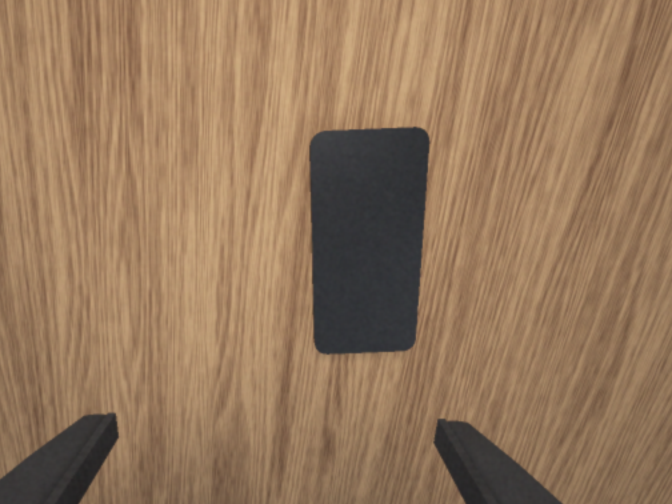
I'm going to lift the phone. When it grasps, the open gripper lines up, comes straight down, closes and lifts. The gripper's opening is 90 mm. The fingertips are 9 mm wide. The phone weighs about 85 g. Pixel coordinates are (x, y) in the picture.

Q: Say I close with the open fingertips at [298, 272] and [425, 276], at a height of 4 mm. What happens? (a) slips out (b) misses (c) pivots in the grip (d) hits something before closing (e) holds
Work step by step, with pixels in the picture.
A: Way in: clear.
The fingers overlap it by 5 mm from their tips.
Width at the pads: 74 mm
Once gripped, the pads press on it head-on.
Weight: about 85 g
Center of mass: [365, 249], 18 mm horizontally from the middle of where it's gripped
The pads can hold that.
Answer: e
